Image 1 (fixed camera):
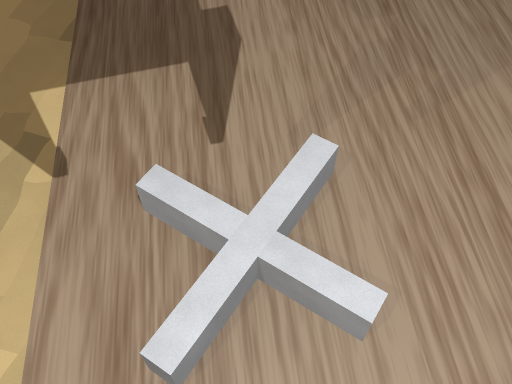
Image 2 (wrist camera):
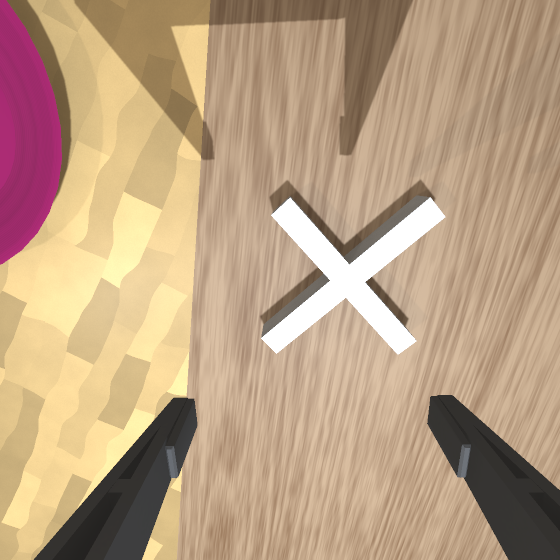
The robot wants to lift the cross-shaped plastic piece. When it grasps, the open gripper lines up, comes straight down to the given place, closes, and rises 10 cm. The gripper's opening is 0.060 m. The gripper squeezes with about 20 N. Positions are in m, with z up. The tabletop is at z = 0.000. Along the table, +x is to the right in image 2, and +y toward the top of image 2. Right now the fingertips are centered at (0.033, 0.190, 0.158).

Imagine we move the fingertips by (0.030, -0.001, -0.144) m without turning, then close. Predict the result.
It's held firmly, and lifts cleanly.

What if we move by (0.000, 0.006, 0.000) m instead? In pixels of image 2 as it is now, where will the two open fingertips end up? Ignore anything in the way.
(194, 392) and (430, 389)

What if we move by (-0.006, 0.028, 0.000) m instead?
(161, 310) and (415, 305)

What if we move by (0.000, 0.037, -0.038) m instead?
(218, 243) and (397, 239)

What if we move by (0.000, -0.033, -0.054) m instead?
(234, 393) and (369, 392)

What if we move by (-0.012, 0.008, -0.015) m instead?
(166, 353) and (368, 350)

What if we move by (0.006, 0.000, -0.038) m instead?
(238, 343) and (402, 341)

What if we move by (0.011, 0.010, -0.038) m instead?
(253, 319) and (421, 316)
